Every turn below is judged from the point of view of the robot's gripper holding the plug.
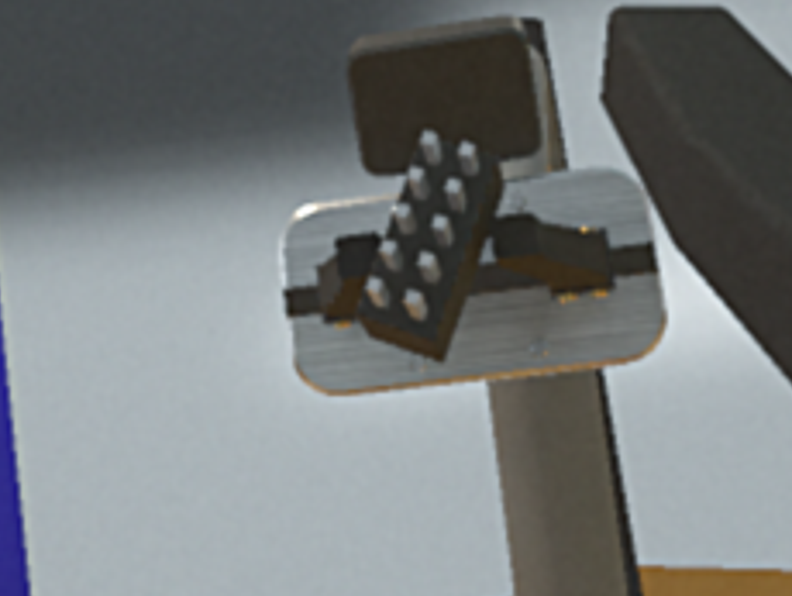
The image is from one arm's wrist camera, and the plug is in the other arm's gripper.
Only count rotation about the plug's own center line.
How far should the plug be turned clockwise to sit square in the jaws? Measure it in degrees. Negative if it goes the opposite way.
26
